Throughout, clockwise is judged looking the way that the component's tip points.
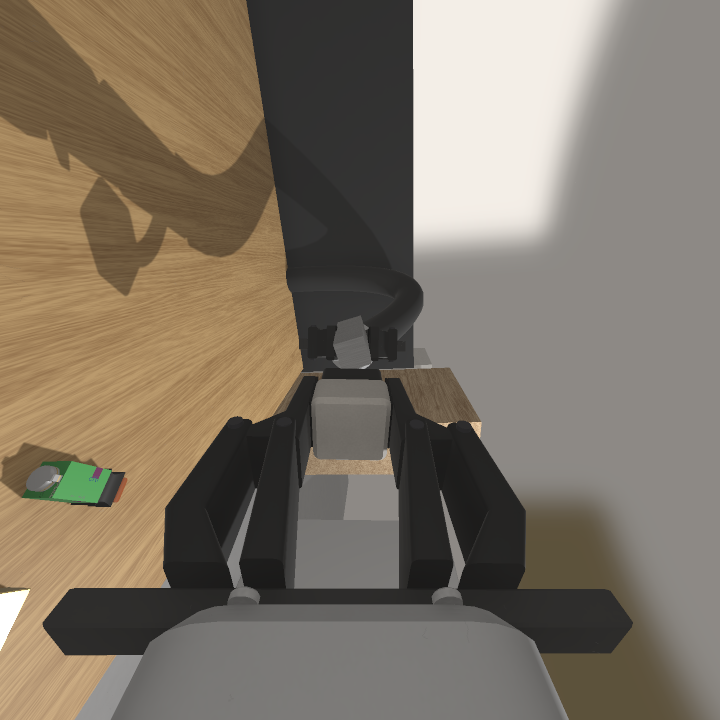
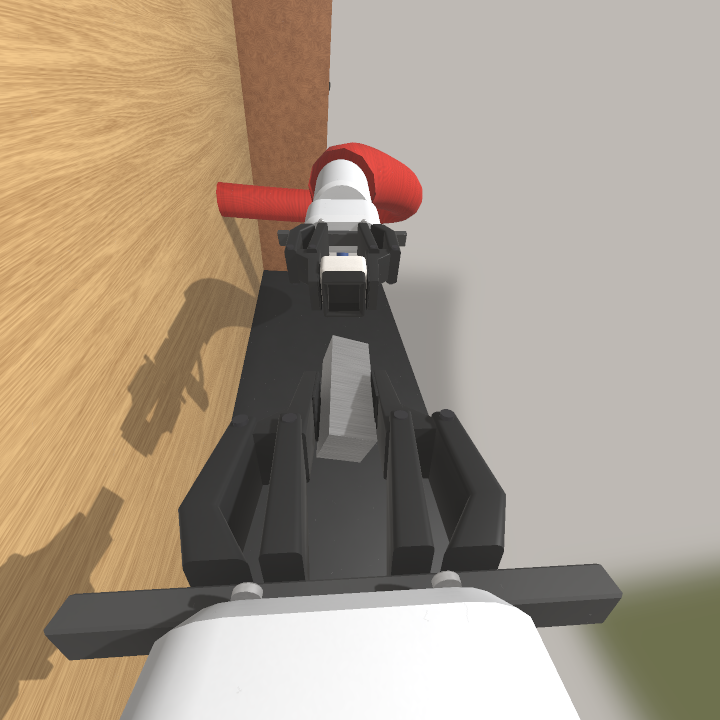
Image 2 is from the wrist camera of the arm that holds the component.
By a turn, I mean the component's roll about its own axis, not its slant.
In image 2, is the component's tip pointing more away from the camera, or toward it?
Away

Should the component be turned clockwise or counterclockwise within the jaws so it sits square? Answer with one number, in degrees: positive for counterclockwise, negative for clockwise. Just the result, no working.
18.7
